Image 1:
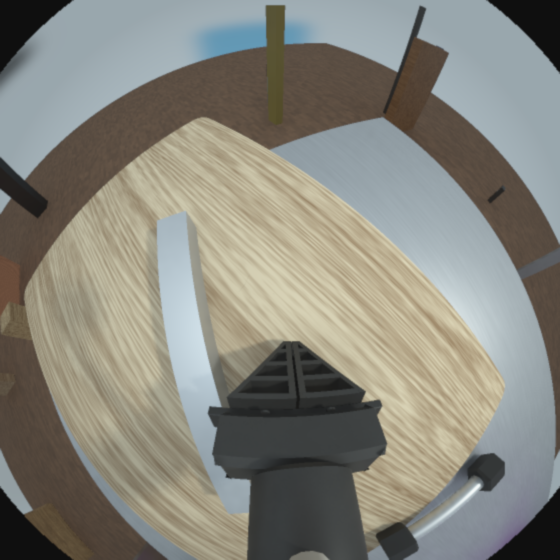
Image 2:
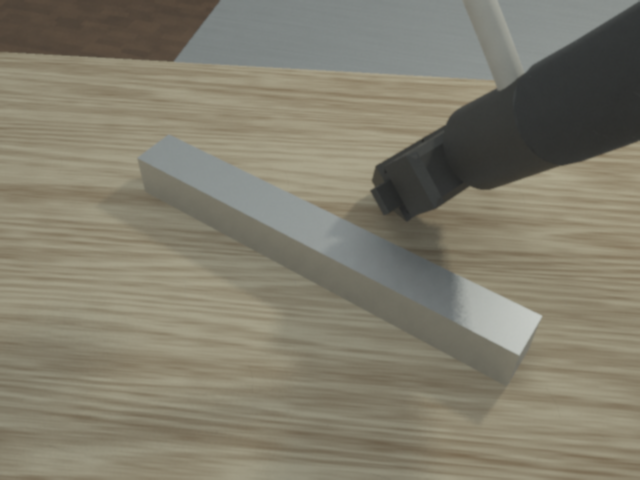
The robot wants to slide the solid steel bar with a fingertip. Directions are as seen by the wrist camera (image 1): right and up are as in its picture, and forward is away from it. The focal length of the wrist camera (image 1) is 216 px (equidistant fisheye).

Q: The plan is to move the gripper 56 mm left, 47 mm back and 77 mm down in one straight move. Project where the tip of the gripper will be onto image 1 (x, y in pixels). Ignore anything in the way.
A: [214, 460]

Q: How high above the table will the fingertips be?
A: 30 mm

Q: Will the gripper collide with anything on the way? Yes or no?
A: Yes

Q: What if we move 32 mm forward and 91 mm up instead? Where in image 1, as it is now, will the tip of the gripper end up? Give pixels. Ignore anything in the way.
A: [289, 237]
